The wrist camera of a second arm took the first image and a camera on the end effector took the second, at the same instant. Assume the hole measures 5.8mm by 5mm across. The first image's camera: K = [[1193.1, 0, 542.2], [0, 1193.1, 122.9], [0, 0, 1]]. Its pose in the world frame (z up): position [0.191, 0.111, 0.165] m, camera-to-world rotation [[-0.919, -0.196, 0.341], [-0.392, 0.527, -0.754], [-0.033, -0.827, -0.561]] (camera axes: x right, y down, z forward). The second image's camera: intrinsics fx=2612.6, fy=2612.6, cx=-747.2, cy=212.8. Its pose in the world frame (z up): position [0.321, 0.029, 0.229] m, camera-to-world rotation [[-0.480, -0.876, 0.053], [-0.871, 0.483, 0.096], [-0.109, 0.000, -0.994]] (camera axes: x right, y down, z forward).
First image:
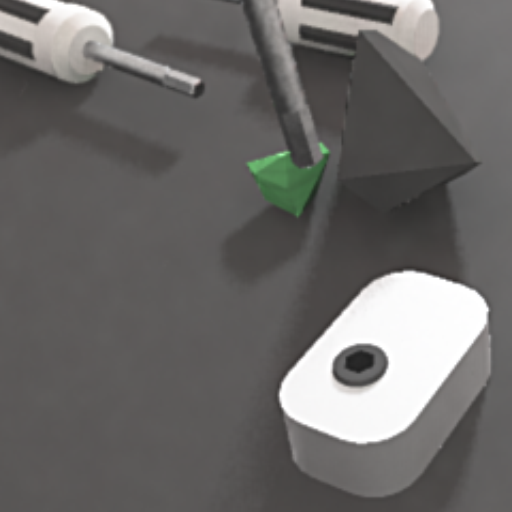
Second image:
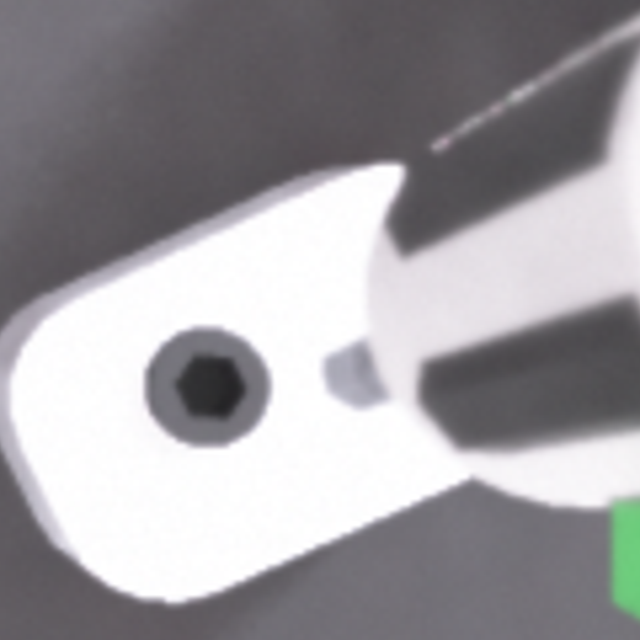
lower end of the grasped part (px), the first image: (308, 161)
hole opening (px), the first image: (359, 361)
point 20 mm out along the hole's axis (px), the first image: (345, 274)
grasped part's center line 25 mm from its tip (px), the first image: (263, 16)
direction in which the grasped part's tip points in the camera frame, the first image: [0.16, 0.86, 0.49]
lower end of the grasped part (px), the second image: (355, 375)
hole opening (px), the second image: (210, 387)
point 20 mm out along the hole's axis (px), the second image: (282, 405)
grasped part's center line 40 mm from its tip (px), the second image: (560, 306)
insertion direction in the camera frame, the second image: [0.11, 0.00, 0.99]
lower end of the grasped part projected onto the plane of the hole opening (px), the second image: (191, 343)
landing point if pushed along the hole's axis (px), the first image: (342, 354)

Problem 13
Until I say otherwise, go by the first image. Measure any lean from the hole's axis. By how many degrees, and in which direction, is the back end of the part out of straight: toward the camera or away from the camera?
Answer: 6.3°, away from the camera

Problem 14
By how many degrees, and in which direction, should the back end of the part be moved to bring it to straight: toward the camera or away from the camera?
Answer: 6.3°, toward the camera

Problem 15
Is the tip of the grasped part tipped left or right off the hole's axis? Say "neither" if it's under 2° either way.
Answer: right

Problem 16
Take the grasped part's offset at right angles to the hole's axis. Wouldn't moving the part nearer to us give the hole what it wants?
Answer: Yes

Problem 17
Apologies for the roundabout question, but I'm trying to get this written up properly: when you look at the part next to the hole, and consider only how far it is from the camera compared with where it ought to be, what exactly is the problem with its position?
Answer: It's too far from the camera

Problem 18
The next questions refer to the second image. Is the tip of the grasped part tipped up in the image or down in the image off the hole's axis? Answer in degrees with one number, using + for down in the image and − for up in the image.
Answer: +8.3

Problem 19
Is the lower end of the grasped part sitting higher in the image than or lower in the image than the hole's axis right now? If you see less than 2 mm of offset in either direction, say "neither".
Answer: higher

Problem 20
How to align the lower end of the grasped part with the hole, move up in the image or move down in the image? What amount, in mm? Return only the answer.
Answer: down, 4 mm
